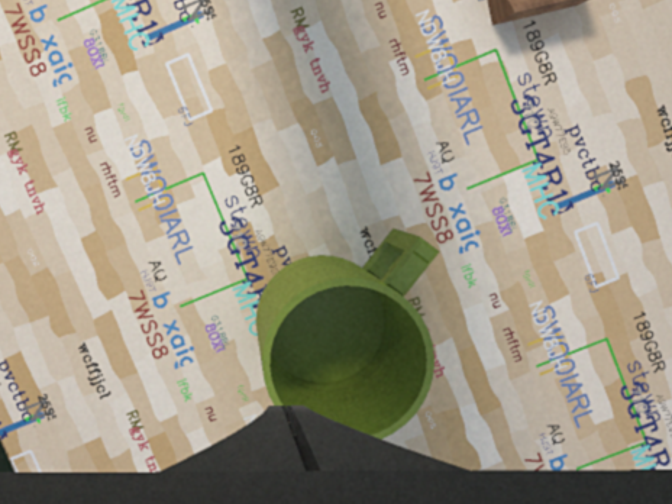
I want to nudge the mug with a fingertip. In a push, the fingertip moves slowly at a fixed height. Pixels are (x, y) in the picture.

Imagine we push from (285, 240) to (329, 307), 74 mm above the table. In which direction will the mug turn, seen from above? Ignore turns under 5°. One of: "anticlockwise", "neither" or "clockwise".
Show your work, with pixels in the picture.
In the picture, it goes mostly down.
The center of mass is at (338, 327). Projected to the push's height, it's at (352, 346).
The push's line passes through the center of mass.
Pushing down, through the center of mass, slides it with almost no turn.
Answer: neither
